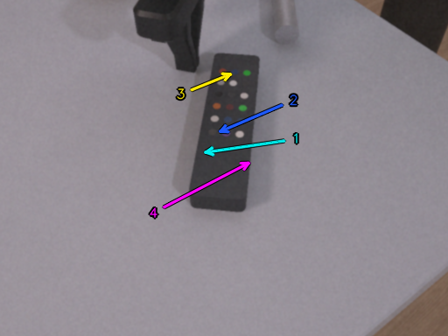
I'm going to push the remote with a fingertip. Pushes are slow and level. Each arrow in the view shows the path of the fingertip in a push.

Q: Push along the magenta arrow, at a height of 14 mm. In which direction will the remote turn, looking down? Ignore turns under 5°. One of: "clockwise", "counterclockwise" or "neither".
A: counterclockwise

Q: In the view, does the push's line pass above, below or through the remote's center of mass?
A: Below it

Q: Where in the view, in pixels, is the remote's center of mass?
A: (228, 123)

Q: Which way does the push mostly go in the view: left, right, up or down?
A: right
